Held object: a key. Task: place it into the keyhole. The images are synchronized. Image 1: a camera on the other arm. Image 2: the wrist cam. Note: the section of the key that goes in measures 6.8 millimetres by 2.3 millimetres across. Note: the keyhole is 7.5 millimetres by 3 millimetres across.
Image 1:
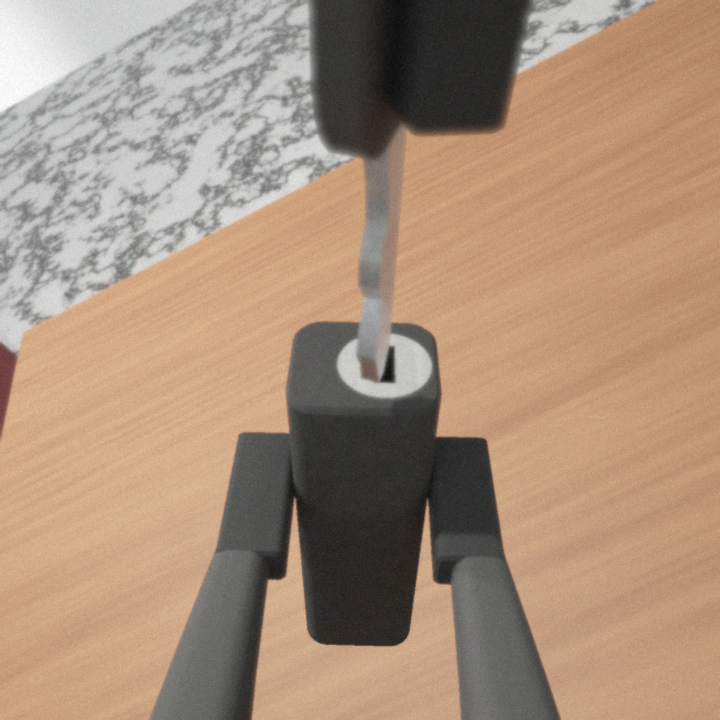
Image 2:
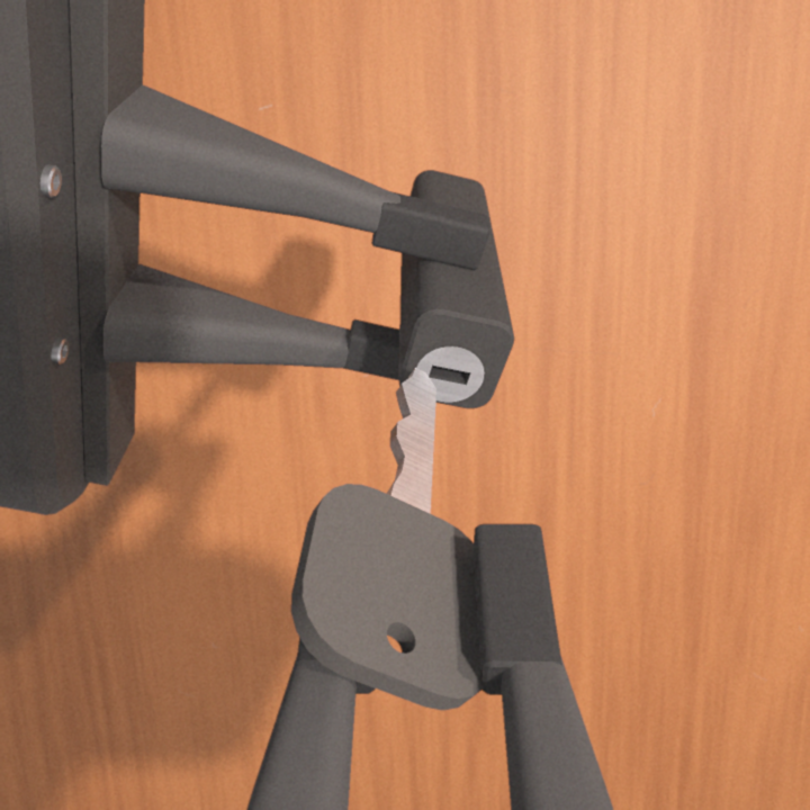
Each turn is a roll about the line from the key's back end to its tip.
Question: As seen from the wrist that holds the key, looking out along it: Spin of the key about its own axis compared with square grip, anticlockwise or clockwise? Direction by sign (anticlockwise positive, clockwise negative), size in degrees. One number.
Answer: -32
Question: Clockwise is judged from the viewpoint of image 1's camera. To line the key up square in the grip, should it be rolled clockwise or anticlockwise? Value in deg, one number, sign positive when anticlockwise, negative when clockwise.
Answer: 32
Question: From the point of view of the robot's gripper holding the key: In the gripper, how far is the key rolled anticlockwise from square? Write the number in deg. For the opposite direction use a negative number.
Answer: -32
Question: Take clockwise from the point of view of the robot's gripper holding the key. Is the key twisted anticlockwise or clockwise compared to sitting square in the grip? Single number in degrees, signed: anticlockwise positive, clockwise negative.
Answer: -32
